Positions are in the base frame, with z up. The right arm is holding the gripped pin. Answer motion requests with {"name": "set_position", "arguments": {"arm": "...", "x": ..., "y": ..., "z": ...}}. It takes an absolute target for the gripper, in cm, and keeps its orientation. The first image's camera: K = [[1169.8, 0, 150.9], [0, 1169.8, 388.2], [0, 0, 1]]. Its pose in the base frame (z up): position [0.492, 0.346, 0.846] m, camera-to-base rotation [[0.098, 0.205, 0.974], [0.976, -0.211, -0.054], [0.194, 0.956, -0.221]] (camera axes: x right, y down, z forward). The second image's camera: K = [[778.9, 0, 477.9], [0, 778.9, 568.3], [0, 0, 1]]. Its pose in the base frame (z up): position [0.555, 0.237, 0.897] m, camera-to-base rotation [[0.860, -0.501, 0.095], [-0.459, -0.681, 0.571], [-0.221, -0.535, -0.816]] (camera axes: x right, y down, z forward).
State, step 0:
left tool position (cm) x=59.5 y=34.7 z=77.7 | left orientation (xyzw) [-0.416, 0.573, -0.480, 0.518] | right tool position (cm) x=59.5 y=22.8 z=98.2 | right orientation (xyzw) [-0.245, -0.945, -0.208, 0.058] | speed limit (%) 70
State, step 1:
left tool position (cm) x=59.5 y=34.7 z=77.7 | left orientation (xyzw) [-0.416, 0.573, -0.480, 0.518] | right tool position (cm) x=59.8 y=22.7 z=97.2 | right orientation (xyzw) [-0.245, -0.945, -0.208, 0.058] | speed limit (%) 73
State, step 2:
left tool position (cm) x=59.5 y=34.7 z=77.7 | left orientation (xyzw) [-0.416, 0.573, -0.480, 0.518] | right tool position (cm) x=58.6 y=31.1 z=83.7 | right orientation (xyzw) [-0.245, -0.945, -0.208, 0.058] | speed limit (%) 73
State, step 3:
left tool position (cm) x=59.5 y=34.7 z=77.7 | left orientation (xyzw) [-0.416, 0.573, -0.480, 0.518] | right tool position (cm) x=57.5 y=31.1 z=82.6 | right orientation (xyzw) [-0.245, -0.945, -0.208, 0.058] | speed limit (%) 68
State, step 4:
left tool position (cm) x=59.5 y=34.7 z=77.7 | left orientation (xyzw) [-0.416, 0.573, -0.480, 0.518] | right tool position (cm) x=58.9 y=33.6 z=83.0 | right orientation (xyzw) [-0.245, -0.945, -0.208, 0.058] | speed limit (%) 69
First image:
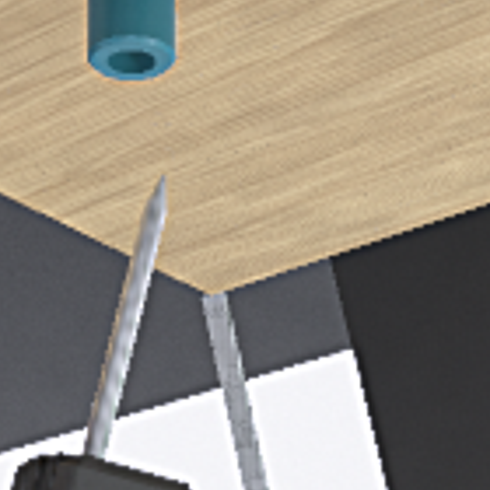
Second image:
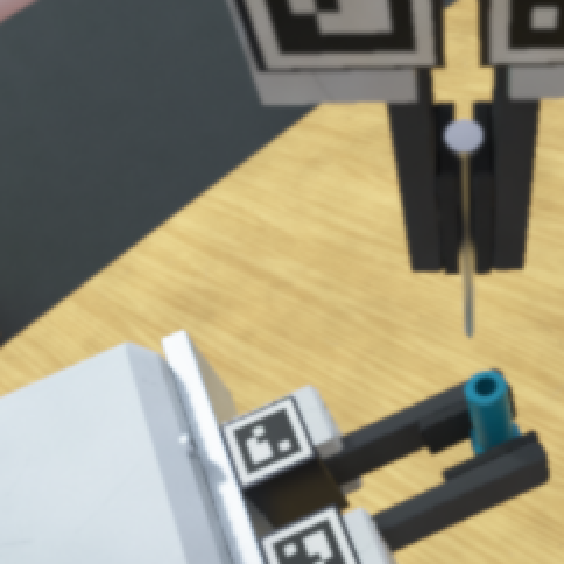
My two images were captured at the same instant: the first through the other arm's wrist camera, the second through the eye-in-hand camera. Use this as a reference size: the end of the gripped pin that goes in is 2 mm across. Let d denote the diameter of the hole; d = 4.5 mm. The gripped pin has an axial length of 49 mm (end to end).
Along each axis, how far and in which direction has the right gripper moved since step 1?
x=-0.9 y=10.9 z=-14.2
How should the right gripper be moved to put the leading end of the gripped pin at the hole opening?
{"name": "set_position", "arguments": {"arm": "right", "x": 58.9, "y": 33.5, "z": 81.9}}
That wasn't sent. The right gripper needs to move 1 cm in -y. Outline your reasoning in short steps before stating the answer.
Now at x=58.9 y=33.6 z=83.0
Move by x=0.0 y=-1.0 z=0.0
x: 58.9 + 0.0 = 58.9
y: 33.6 - 1.0 = 32.6
z: 83.0 + 0.0 = 83.0
=> {"name": "set_position", "arguments": {"arm": "right", "x": 58.9, "y": 32.6, "z": 83.0}}
